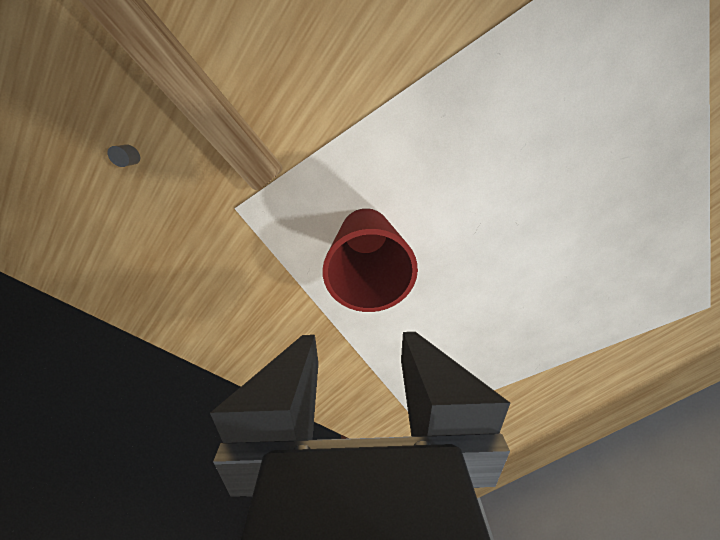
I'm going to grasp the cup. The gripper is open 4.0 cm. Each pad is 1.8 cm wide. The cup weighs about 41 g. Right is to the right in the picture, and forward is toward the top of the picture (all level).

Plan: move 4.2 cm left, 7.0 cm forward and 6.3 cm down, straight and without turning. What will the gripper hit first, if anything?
Nothing
